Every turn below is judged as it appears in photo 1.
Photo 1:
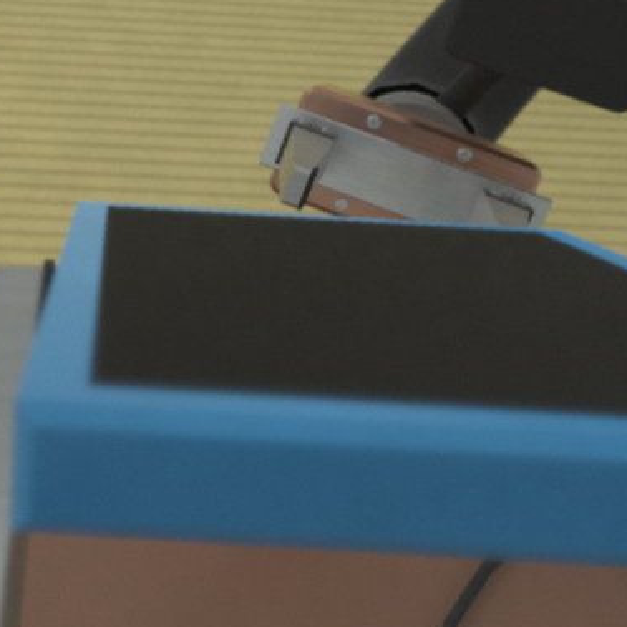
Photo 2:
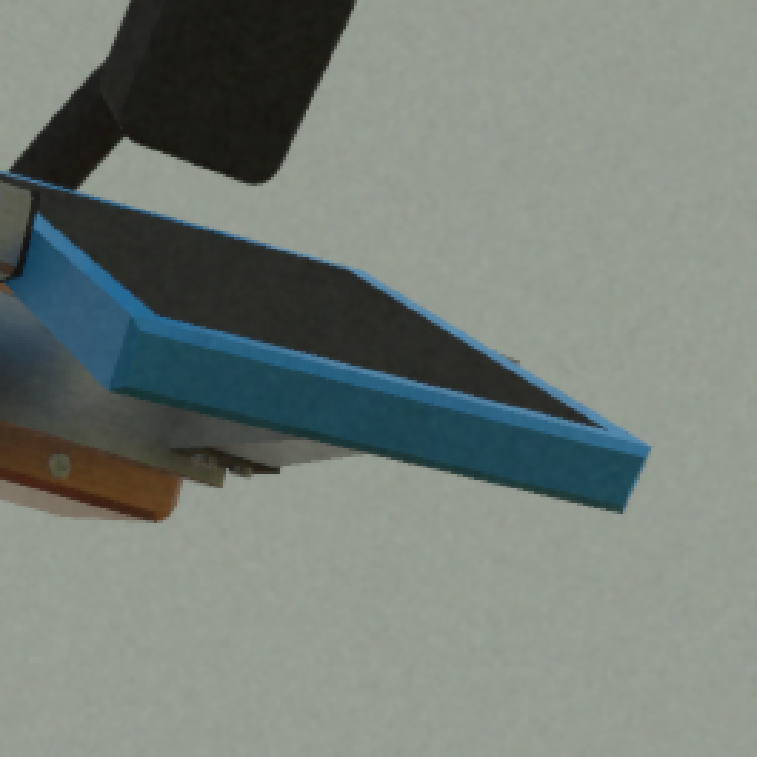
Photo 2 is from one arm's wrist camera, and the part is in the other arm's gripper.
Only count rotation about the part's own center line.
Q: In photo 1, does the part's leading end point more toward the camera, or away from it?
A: Away
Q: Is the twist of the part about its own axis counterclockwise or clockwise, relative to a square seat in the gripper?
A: Clockwise
